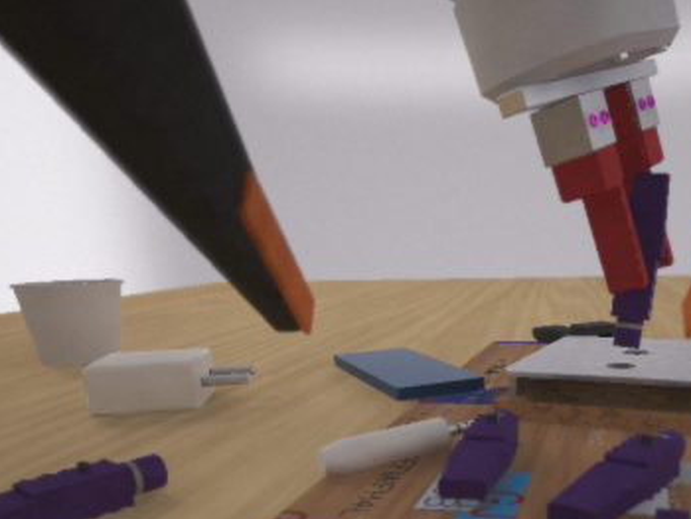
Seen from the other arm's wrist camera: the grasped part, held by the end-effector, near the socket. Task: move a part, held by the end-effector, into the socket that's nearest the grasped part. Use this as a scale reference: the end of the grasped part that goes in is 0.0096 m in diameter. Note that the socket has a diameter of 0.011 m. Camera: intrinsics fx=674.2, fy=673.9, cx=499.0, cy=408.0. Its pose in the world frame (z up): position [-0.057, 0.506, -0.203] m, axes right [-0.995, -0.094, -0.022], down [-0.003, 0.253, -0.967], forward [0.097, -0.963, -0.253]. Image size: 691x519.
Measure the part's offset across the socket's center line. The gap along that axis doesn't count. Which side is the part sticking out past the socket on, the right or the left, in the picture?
right
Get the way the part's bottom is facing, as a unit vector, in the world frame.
[0.14, 0.15, -0.98]
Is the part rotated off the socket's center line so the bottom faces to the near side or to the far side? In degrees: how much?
9 deg to the near side
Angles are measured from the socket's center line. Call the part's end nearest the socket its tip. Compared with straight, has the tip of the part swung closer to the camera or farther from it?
closer
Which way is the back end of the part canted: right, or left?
It's canted right.
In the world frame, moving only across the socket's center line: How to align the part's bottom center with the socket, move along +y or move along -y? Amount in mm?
Hard to tell from this view: probably between 15.0 mm -y and 0.0 mm. A closer look or another angle would help.
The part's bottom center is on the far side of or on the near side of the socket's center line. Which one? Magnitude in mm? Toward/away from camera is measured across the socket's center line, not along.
Can't tell exactly from this view: somewhere between 8.0 mm to the near side and 8.0 mm to the far side. A closer look or another angle would help.
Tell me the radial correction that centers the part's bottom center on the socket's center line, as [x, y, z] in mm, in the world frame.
[1.5, -1.6, 0.0]
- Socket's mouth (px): [621, 365]
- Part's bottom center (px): [625, 347]
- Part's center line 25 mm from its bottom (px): [636, 278]
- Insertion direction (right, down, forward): [0.02, 0.97, 0.25]
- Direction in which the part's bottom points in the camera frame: [-0.13, 0.98, 0.12]
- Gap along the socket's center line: 7.1 mm
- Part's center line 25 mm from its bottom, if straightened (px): [627, 277]
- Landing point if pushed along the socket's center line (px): [625, 366]
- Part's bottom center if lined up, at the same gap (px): [621, 346]
